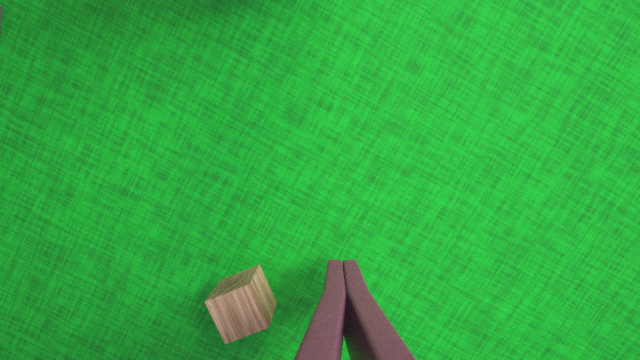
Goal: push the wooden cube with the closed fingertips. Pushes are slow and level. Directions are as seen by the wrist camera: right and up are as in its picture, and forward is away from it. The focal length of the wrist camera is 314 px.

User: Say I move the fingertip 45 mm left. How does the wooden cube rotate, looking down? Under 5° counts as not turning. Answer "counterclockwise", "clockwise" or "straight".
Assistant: counterclockwise
